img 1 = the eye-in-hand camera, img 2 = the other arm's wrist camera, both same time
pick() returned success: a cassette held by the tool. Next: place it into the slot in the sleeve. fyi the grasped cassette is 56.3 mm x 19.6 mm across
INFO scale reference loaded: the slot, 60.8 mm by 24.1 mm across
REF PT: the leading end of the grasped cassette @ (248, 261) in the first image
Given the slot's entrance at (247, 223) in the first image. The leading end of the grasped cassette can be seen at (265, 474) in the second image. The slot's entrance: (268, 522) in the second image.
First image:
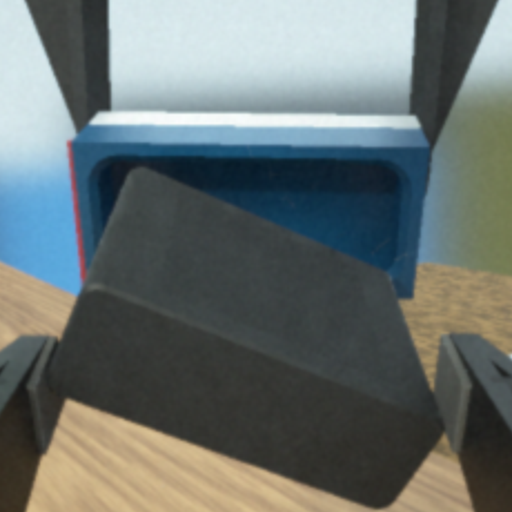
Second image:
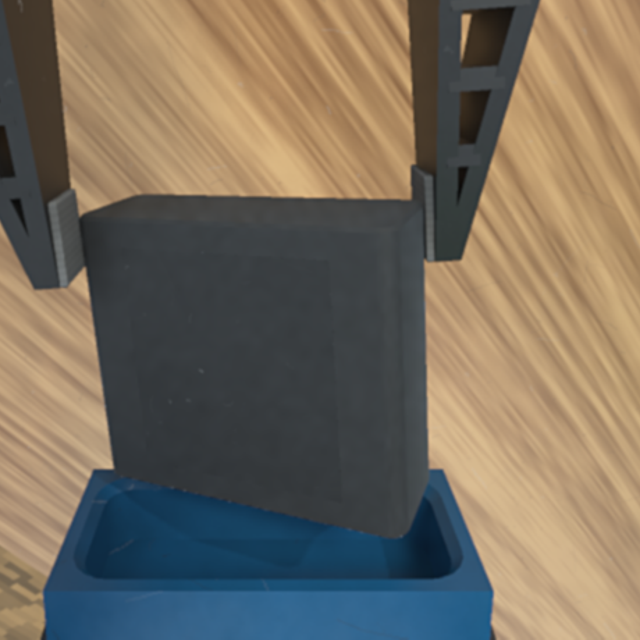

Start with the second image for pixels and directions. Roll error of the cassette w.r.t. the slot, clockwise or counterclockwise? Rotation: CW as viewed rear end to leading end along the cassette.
Clockwise
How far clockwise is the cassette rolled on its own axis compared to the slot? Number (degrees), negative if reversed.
25
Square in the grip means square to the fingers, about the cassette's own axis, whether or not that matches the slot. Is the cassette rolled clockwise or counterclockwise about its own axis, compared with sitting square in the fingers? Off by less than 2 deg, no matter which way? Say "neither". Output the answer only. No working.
Clockwise
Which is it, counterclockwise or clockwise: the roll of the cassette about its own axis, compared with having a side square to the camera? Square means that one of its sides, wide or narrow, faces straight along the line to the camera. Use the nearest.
Clockwise
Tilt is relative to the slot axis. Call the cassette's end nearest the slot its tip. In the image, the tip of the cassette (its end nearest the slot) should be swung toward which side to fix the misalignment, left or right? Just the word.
left
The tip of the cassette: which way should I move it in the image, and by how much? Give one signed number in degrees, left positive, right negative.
4°
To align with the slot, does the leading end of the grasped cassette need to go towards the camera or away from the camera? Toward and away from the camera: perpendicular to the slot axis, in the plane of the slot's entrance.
Towards
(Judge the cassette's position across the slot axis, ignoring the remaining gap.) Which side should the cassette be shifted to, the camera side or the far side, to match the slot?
The camera side, 6.0 mm.
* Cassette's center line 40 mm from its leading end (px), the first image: (248, 371)
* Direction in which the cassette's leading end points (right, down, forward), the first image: [0.00, -0.48, 0.88]
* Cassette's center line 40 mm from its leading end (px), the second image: (248, 264)
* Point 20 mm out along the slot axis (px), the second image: (268, 419)
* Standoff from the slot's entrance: 5.5 mm
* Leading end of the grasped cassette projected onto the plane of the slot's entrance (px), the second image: (265, 500)
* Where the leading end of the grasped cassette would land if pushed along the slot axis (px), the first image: (250, 250)
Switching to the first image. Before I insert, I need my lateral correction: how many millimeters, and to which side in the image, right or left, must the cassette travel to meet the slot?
1.5 mm, left
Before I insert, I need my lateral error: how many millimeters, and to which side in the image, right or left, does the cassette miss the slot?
1.5 mm, right
